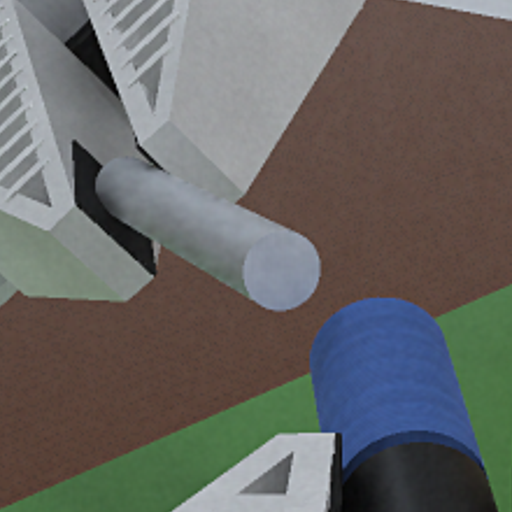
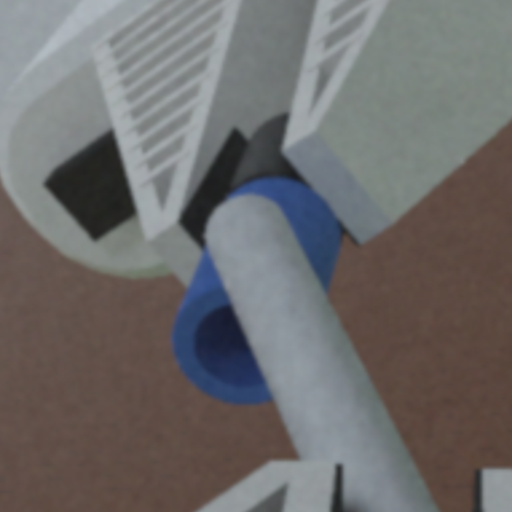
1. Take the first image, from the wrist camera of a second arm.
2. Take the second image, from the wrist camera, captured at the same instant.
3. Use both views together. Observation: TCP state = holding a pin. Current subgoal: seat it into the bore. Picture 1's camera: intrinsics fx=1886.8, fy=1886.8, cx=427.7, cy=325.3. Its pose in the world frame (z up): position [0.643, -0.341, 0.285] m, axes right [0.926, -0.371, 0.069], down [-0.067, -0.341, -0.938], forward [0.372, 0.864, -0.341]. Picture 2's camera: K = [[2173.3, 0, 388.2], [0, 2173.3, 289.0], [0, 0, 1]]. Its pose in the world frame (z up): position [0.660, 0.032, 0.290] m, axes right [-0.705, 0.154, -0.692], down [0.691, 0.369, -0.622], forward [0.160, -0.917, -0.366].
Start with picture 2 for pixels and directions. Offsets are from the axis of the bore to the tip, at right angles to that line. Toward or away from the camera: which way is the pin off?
Toward the camera
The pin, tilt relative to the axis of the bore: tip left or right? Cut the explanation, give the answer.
left
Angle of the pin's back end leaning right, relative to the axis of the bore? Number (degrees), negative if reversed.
20
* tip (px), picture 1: (282, 270)
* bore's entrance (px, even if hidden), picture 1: (378, 357)
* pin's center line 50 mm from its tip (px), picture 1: (155, 203)
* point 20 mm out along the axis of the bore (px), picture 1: (358, 273)
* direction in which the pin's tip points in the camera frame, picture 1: [0.39, 0.19, -0.90]
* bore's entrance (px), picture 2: (240, 346)
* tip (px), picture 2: (246, 232)
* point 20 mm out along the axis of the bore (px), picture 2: (206, 444)
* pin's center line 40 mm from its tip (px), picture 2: (345, 439)
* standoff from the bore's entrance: 1.6 mm
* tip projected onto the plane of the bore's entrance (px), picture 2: (249, 225)
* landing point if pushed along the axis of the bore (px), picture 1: (283, 277)
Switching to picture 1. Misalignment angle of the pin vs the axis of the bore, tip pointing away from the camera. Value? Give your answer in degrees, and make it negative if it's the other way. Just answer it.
-12
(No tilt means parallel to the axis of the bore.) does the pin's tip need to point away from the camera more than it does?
yes
